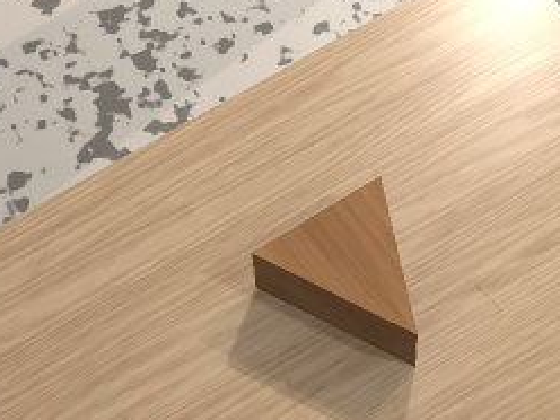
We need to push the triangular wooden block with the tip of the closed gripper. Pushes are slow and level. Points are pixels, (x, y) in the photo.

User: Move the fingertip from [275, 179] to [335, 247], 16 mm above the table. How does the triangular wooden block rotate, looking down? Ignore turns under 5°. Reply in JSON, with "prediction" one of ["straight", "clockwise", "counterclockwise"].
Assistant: {"prediction": "straight"}
